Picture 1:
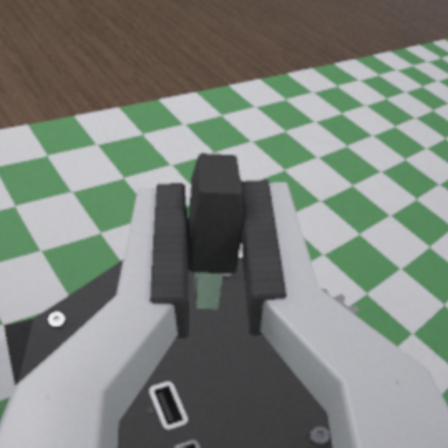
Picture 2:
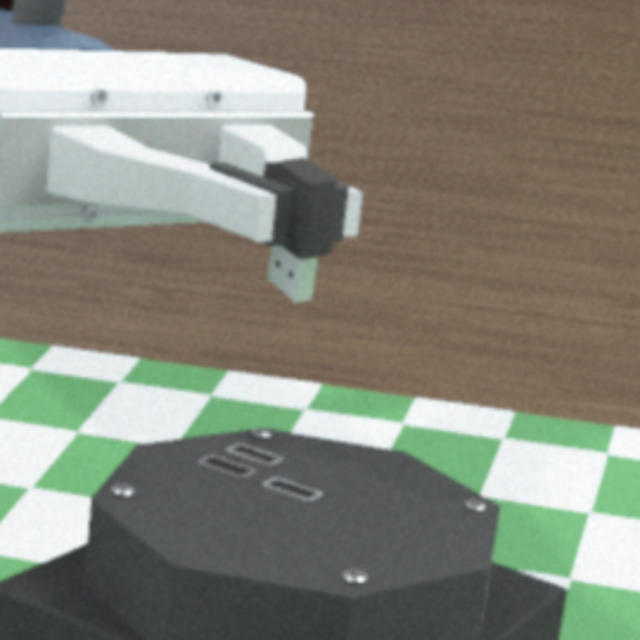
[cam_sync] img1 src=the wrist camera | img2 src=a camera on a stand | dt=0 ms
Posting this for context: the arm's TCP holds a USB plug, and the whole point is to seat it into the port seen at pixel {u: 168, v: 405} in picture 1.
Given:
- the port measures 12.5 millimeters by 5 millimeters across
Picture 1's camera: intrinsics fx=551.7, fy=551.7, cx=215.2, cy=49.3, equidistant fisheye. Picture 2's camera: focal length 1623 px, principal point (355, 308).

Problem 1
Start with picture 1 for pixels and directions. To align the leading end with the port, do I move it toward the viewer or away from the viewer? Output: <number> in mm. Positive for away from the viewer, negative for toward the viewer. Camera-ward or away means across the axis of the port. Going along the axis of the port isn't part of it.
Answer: -4
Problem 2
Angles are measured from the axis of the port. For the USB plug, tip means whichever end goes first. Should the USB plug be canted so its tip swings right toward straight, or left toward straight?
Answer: Right
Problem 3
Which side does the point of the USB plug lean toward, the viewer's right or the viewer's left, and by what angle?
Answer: The viewer's left, 7°
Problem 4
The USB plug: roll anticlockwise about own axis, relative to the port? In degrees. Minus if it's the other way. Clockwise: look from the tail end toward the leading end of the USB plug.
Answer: -20
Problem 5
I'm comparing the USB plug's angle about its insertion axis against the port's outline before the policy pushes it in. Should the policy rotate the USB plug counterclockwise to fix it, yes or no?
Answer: Yes.
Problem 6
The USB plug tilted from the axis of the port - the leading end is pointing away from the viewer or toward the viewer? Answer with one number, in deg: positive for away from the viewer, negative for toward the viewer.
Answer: -10
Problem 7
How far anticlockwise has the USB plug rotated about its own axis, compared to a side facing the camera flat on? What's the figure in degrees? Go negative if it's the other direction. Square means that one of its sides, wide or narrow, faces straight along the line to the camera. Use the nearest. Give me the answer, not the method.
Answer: 6
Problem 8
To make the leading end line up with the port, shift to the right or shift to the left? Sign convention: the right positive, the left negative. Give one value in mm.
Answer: -13
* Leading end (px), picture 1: (205, 289)
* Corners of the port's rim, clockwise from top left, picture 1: (152, 389), (169, 384), (184, 420), (167, 426)
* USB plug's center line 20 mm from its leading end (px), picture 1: (214, 216)
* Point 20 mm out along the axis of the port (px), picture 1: (161, 376)
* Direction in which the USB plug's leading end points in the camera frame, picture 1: [-0.09, 0.94, 0.34]
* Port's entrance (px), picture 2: (292, 489)
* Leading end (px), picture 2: (289, 289)
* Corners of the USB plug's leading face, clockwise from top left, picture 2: (266, 279), (282, 276), (311, 299), (296, 302)
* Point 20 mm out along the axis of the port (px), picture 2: (301, 413)
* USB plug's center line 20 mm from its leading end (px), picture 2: (300, 211)
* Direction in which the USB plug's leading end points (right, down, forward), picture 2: [-0.15, 0.87, 0.46]
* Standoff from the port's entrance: 54 mm
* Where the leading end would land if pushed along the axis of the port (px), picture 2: (264, 503)
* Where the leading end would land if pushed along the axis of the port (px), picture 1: (210, 388)
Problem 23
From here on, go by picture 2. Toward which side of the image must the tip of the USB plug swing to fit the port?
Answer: Right
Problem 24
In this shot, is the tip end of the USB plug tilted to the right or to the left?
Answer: It's tilted to the left.
